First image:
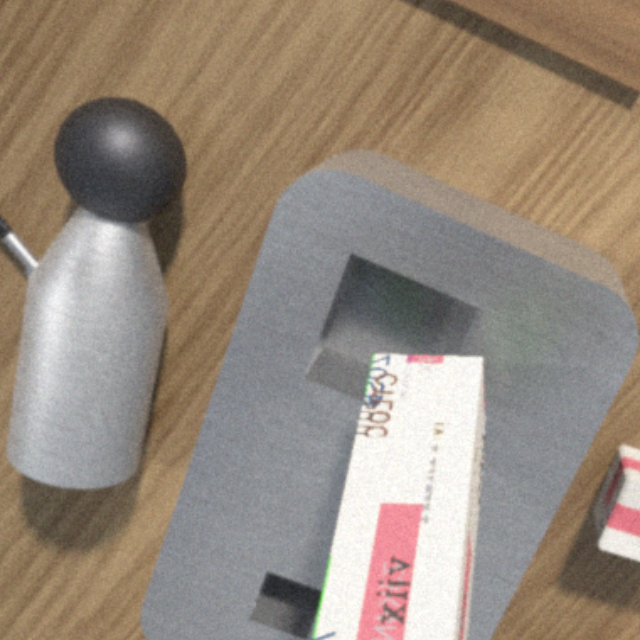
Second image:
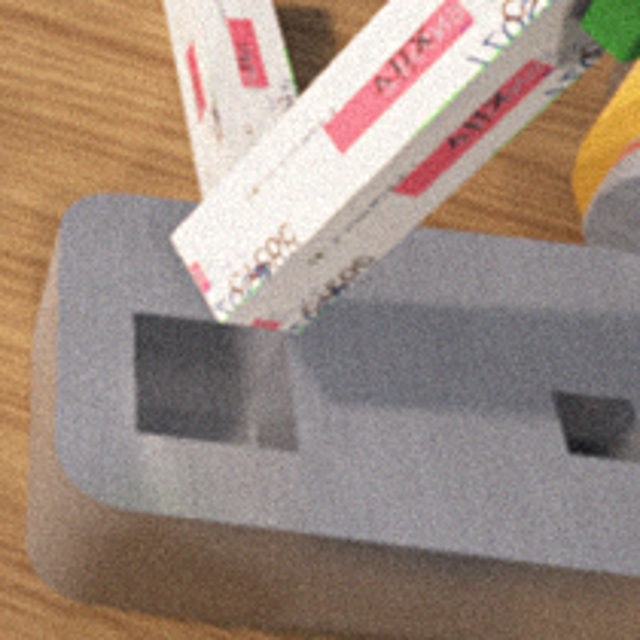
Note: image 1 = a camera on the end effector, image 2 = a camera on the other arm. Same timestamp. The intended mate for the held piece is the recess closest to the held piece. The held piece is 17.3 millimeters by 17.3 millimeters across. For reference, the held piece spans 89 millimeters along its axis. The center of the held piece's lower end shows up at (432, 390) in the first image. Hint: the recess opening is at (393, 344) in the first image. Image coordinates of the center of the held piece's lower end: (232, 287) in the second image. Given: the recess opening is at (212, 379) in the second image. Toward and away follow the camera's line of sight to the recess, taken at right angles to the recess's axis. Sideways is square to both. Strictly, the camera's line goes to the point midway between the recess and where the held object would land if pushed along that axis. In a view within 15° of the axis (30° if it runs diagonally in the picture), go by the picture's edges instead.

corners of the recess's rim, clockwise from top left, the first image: (350, 252), (484, 310), (432, 429), (304, 378)
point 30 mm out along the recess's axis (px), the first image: (366, 407)
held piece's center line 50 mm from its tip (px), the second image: (480, 41)
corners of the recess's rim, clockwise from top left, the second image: (132, 311), (283, 329), (299, 453), (136, 432)
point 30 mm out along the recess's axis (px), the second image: (268, 250)
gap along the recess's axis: 1.23 cm
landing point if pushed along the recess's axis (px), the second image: (211, 336)
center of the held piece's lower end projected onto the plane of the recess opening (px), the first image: (439, 366)
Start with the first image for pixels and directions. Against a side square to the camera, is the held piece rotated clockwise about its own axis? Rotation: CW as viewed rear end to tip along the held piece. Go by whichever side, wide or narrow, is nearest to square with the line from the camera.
no
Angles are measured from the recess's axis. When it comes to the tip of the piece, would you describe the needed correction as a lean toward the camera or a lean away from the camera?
Away
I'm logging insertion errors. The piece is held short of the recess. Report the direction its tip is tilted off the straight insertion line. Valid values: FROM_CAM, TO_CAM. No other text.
TO_CAM
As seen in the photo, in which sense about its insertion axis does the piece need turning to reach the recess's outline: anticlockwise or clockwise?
clockwise
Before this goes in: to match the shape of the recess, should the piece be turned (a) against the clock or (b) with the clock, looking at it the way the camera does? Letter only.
b
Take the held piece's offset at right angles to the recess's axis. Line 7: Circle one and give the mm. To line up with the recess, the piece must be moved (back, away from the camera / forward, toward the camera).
Forward, toward the camera, 1.0 mm
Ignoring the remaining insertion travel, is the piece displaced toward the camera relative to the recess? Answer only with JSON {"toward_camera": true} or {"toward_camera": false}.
{"toward_camera": false}
